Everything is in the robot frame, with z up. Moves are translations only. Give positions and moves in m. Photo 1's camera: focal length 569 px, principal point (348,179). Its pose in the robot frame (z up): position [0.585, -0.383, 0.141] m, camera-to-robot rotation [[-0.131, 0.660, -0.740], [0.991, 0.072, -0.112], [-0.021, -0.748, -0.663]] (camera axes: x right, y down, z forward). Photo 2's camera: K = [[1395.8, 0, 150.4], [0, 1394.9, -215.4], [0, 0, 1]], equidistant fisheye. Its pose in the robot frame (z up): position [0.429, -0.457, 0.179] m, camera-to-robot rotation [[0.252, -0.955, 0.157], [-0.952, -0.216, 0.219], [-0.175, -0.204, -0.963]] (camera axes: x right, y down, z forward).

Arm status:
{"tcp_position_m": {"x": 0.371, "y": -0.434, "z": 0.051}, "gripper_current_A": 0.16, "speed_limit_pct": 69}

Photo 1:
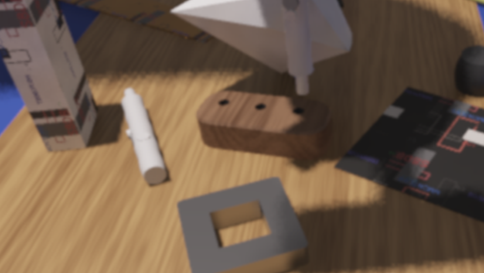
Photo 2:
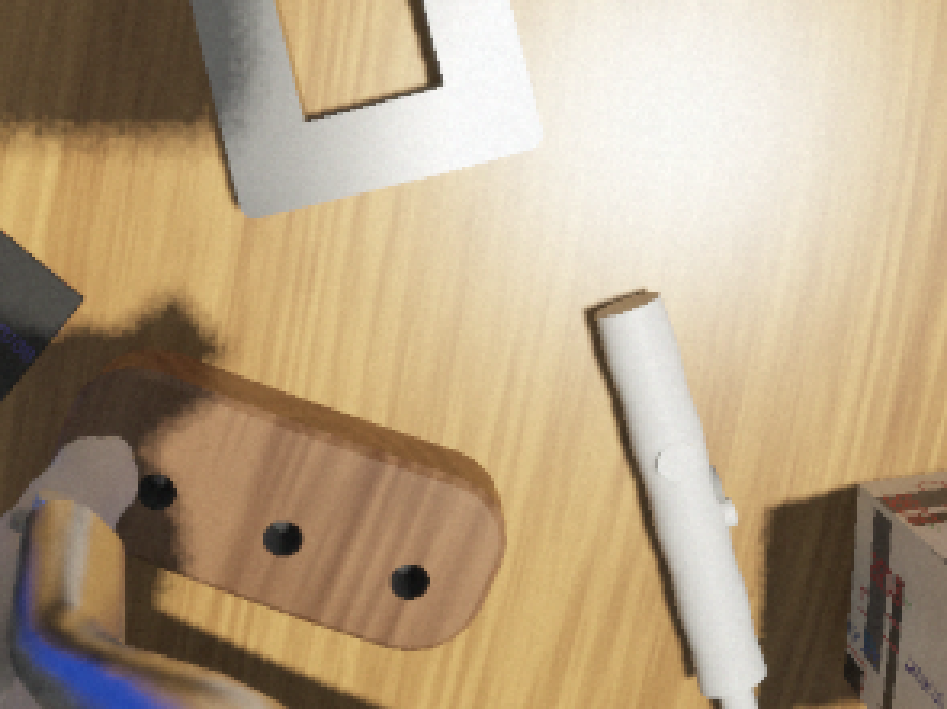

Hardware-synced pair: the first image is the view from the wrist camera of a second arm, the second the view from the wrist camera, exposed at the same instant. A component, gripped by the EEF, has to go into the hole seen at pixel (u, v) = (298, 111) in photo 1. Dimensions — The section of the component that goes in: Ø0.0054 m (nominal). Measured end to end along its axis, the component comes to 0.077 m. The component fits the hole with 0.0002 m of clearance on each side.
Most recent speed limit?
69%
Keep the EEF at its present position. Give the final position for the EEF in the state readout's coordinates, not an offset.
{"x": 0.371, "y": -0.434, "z": 0.051}
